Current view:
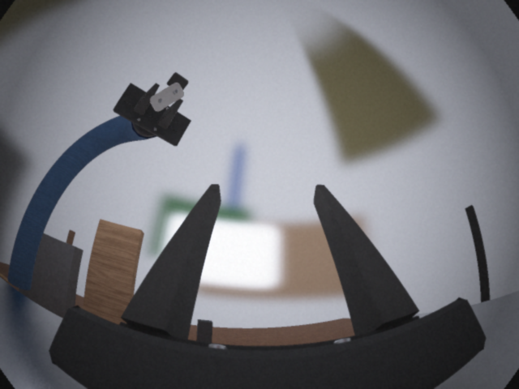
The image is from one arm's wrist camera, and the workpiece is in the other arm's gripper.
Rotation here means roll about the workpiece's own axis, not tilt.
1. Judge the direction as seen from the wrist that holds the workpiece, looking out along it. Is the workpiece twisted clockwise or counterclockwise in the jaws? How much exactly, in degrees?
27 degrees counterclockwise
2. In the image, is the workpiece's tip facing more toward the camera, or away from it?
Toward
